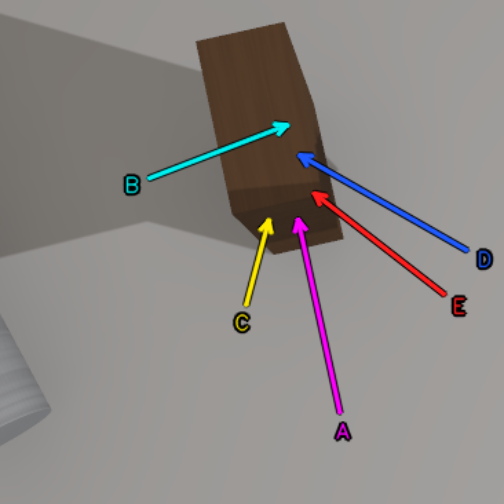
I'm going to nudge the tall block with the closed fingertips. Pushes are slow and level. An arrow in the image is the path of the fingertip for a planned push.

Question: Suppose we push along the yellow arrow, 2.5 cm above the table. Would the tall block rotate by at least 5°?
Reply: No.
